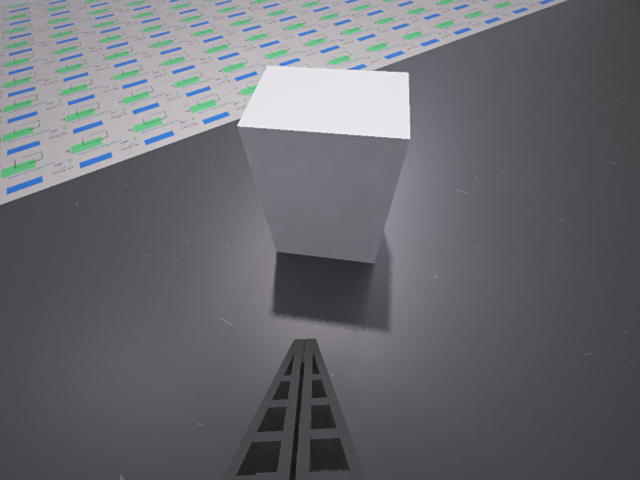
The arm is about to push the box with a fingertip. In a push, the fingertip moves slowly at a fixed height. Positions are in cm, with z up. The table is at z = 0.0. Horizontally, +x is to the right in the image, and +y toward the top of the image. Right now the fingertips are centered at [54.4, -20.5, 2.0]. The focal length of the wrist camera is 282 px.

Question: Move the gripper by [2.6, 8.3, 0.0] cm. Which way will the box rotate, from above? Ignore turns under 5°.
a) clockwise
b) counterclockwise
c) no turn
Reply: b

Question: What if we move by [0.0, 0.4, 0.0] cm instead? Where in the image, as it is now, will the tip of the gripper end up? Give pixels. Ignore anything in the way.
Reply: [305, 338]

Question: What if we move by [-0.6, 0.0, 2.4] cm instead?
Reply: [287, 334]

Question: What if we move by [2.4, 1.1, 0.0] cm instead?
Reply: [351, 323]

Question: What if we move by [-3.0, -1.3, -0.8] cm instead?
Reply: [245, 378]
